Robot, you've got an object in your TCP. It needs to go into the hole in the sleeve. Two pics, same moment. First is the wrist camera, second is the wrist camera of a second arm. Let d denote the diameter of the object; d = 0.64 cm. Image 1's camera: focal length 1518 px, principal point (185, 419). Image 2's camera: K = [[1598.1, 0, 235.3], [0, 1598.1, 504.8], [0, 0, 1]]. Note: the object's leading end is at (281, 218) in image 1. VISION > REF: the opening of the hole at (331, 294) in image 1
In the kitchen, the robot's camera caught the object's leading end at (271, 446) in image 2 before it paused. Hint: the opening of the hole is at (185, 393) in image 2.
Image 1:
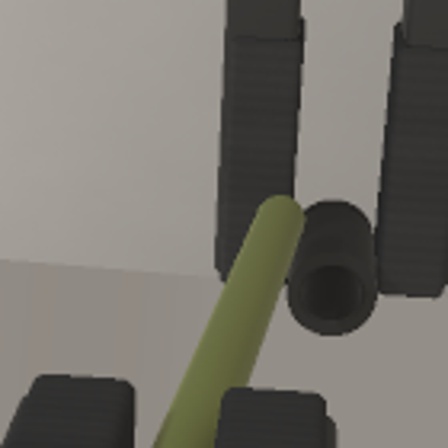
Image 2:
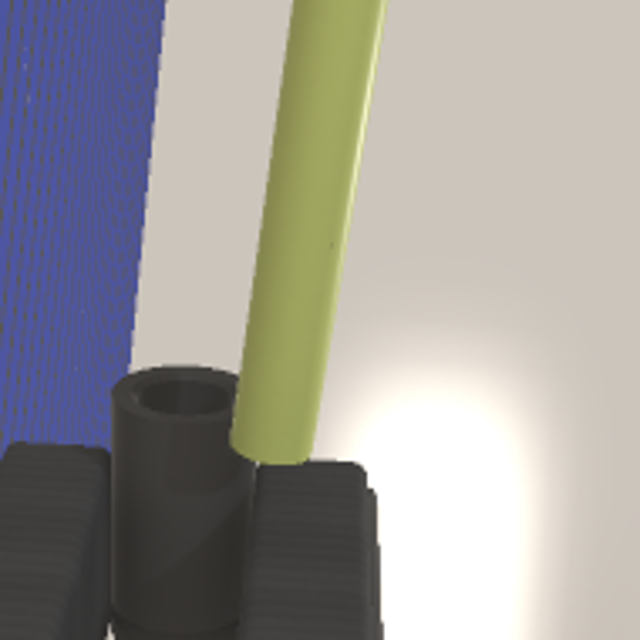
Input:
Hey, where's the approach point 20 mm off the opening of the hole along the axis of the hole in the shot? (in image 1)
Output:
(331, 354)
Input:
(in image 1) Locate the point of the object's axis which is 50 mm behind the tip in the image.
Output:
(220, 369)
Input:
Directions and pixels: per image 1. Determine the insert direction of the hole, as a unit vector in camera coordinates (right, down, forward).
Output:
[0.09, -0.44, 0.89]
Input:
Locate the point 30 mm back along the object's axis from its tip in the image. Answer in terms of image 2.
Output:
(332, 51)
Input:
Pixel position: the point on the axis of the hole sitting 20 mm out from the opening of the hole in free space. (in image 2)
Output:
(191, 153)
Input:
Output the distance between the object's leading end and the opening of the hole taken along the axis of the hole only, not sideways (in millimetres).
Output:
0.4 mm
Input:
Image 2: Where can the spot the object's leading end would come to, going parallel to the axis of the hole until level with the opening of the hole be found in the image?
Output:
(270, 451)
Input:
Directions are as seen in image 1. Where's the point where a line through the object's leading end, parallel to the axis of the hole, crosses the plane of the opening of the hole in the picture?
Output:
(281, 217)
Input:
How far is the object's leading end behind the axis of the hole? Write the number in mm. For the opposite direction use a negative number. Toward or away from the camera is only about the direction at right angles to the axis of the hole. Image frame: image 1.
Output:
-10.6
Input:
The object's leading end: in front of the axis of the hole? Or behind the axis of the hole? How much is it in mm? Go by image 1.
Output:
In front, 10.6 mm
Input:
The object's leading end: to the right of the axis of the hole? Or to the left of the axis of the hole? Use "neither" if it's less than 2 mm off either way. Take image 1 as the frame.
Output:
Left
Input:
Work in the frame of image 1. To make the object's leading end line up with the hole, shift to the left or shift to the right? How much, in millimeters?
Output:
Right, 7.3 mm
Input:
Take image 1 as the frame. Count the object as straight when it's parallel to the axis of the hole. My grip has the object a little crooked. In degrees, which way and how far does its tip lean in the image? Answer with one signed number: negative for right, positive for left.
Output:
-5°
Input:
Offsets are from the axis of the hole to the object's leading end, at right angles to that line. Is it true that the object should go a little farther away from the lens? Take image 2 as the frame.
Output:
Yes
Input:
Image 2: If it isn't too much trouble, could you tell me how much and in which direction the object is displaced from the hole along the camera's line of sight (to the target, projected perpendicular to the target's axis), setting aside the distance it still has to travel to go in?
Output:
10.8 mm toward the camera
